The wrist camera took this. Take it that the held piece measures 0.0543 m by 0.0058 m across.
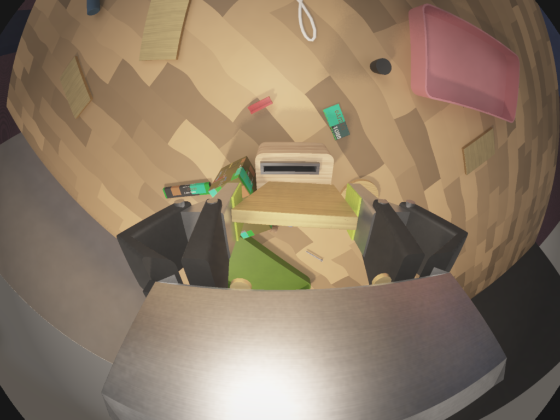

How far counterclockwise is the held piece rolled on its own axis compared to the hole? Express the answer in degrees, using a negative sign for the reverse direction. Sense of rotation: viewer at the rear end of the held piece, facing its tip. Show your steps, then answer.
Across its tip, its midline runs from (268, 184) to (333, 188)
Matched to the hole, that would run from (268, 184) to (333, 188)
So it's rolled about 0°
Answer: 0

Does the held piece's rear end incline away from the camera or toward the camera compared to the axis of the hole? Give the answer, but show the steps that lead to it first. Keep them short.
If it were straight, the held piece would be seen about 29° from end-on
It's seen about 9° from end-on
Its rear end leans 29 - 9 = 20° toward the camera, so its tip points away from the camera
Answer: toward

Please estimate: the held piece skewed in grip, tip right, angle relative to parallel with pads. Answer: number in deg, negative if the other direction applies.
8

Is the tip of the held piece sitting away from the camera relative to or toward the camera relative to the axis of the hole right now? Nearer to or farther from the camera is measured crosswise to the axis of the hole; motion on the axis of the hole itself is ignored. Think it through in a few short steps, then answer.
Tip at (300, 186), hole at (290, 168)
Gap along the axis ≈ 45.1 mm
Pushed straight in, it lands at (297, 165)
Its miss has a component of 2.8 px toward the camera
Scale that way ≈ 0.89 px/mm
Offset = 2.8 / 0.89 = 3.1 mm
Answer: toward

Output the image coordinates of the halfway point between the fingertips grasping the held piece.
(294, 202)

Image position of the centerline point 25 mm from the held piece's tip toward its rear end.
(299, 191)

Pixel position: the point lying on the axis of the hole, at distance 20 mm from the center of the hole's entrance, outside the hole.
(291, 177)
